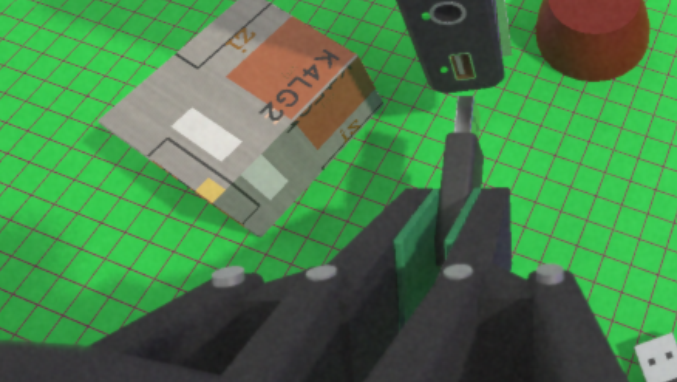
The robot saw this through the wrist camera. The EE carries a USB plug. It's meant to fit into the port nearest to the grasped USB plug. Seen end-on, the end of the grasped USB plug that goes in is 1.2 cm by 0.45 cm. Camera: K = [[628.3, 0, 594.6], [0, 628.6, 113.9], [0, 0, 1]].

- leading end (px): (469, 105)
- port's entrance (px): (462, 66)
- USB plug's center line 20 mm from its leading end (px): (463, 172)
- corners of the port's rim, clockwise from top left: (450, 55), (468, 53), (474, 77), (457, 79)
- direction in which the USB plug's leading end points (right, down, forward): [-0.01, -0.88, 0.47]
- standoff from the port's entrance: 11.4 mm
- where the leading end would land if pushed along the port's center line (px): (466, 71)

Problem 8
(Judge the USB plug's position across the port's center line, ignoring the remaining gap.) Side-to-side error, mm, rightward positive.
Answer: 0.9 mm

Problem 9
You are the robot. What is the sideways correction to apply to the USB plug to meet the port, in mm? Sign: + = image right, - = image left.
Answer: -0.9 mm

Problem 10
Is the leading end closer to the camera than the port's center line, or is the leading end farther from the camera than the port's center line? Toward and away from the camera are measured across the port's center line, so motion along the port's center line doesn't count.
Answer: farther

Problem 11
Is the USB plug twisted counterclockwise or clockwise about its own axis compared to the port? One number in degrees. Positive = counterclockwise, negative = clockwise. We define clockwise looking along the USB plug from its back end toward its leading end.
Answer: 1
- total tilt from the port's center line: 9°
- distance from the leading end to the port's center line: 2.6 mm
